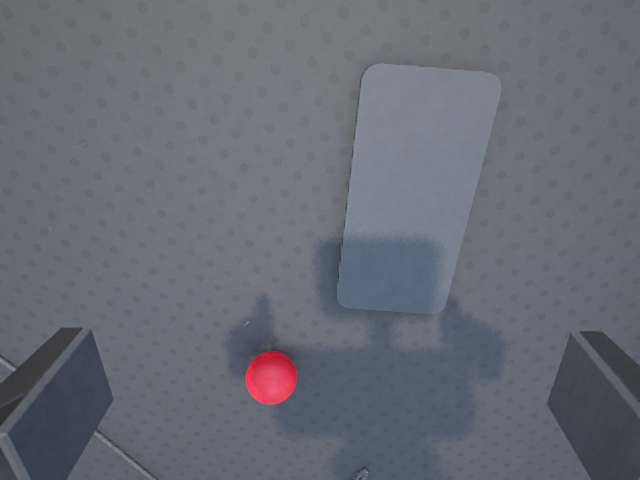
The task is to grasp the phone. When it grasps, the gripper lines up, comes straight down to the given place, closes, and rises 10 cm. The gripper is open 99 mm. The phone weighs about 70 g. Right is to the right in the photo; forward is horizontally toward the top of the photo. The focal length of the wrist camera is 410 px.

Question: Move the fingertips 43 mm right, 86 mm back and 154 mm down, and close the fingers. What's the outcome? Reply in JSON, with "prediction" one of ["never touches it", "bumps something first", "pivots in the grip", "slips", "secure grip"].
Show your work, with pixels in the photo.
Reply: Open fingertips: (317, 296) and (470, 296)
Their height above the table: 4 mm
Way in: clear.
The fingers overlap it by 5 mm from their tips.
Width at the pads: 70 mm
Once gripped, the pads press on it head-on.
Weight: about 70 g
Center of mass: (407, 203), 65 mm horizontally from the middle of where it's gripped
The pads can hold that.
Answer: {"prediction": "secure grip"}

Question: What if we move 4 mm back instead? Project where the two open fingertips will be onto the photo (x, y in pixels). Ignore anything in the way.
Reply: (108, 379) and (551, 383)

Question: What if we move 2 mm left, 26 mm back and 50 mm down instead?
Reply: (184, 320) and (461, 322)

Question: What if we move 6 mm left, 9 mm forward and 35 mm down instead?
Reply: (136, 252) and (482, 253)

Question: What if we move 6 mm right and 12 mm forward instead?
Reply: (121, 322) and (603, 325)

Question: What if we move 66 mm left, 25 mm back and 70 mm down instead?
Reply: (43, 285) and (287, 287)

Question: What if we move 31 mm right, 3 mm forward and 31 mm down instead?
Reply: (263, 280) and (616, 282)
